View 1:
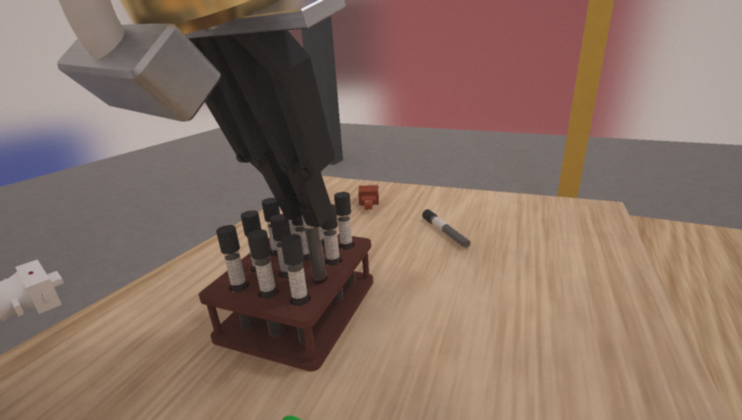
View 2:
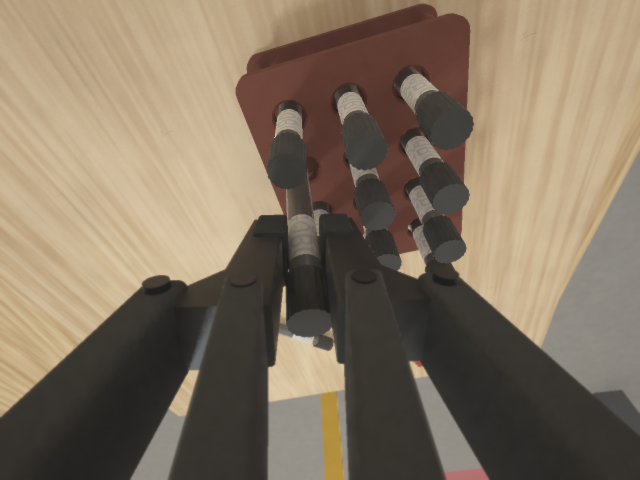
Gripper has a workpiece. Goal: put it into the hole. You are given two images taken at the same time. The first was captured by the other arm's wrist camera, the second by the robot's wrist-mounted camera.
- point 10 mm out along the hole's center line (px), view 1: (316, 265)
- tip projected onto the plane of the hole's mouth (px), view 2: (296, 166)
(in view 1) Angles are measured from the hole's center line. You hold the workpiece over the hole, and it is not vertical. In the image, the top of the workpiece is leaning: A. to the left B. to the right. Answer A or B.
A
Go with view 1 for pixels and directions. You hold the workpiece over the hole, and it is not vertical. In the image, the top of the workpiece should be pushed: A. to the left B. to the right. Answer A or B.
B
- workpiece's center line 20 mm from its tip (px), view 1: (315, 249)
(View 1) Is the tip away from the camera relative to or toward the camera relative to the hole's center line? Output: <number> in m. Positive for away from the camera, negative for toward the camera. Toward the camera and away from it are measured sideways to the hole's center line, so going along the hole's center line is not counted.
-0.0044
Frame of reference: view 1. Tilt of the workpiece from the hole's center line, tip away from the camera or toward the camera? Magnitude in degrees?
2° toward
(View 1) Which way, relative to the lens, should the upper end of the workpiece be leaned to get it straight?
Toward the lens
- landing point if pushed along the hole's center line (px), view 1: (320, 281)
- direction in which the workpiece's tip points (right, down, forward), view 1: [0.09, 0.92, 0.38]
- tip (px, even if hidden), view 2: (296, 170)
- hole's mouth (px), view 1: (317, 278)
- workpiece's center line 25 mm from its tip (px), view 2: (299, 204)
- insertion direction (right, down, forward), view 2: [-0.05, -0.65, 0.76]
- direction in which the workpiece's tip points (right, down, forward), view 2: [-0.10, -0.65, 0.75]
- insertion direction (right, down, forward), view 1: [0.05, 0.91, 0.41]
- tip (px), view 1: (319, 277)
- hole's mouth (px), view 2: (306, 170)
